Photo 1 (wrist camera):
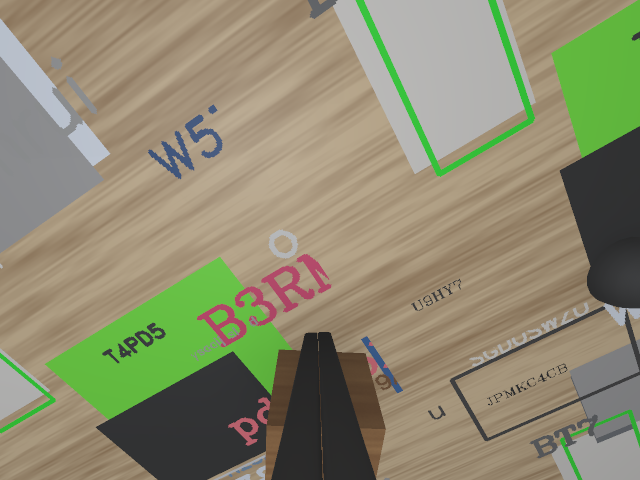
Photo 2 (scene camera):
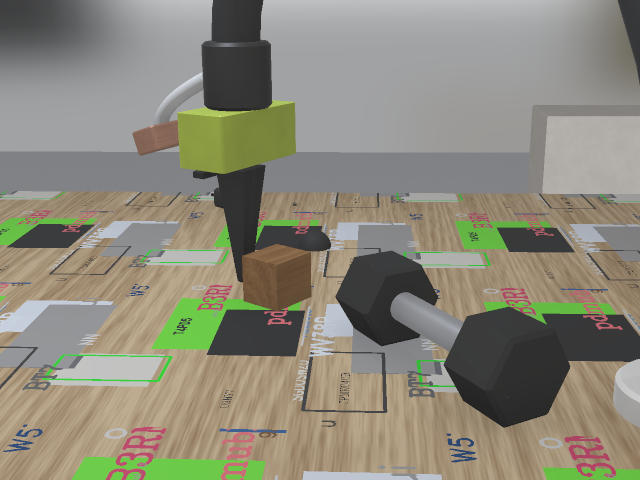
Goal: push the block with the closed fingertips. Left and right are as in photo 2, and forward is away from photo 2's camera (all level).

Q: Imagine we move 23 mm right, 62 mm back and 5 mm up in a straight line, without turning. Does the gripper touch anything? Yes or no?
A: Yes
